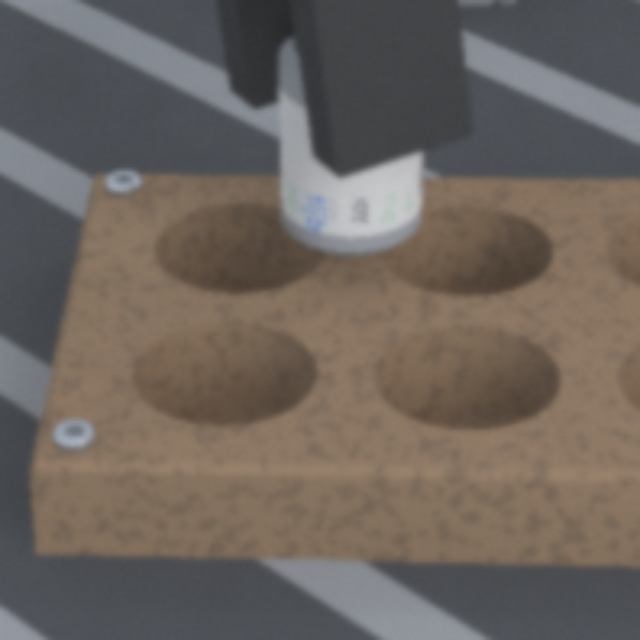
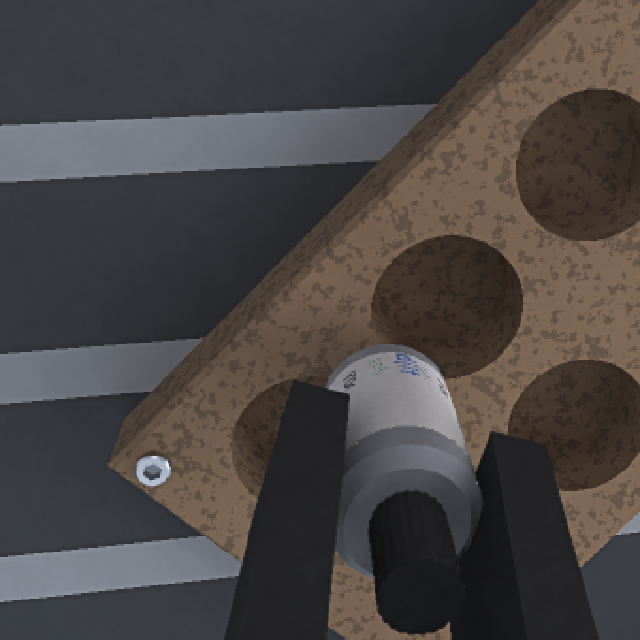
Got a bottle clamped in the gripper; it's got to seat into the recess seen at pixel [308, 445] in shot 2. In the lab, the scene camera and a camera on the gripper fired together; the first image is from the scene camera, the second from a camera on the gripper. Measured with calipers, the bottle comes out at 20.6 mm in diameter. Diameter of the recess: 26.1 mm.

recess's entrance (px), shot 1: [240, 247]
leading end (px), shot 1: [351, 227]
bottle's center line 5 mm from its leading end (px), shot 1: [351, 198]
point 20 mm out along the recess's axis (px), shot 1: [237, 131]
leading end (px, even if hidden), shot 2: [383, 395]
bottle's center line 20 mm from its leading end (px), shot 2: [397, 471]
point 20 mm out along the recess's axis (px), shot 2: [309, 526]
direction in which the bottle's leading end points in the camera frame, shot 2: [-0.12, -0.21, 0.97]
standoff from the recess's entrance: 4.3 mm
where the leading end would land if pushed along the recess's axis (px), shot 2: [381, 382]
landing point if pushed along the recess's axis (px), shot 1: [351, 252]
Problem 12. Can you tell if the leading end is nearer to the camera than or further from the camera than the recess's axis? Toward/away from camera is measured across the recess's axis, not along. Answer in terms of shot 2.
nearer
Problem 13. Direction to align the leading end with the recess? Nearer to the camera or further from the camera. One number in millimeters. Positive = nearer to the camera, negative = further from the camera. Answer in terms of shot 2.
-10.2
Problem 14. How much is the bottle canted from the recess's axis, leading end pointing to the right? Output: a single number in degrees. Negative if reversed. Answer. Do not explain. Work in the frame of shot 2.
0.0
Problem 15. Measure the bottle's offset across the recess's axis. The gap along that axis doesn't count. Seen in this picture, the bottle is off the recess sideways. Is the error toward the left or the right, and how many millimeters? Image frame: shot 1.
Toward the right, 16.7 mm
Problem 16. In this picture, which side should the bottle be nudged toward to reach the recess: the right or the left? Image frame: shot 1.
It should be nudged toward the left.
